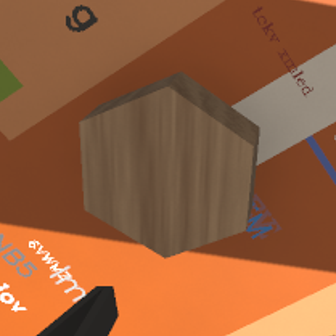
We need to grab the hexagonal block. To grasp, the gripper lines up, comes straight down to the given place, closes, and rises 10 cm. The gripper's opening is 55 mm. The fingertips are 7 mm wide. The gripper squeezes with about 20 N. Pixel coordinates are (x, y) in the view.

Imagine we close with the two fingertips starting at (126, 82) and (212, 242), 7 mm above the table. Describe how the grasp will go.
It's held firmly, and lifts cleanly.
